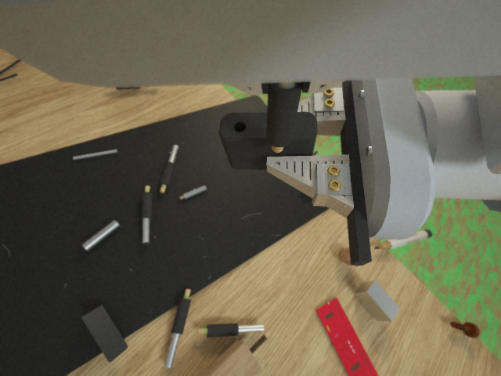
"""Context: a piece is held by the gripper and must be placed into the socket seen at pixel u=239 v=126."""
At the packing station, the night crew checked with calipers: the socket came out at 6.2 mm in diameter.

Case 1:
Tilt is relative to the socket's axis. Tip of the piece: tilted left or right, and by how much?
Left by 4°
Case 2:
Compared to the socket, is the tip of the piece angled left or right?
Left.
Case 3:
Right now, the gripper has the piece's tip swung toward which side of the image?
Left
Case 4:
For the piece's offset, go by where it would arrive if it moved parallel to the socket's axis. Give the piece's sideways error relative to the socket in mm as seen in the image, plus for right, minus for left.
+17 mm
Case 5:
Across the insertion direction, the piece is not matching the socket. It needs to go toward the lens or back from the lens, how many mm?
Back from the lens, 18 mm.
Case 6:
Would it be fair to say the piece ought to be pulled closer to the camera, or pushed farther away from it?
pushed
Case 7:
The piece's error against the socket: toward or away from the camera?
Toward
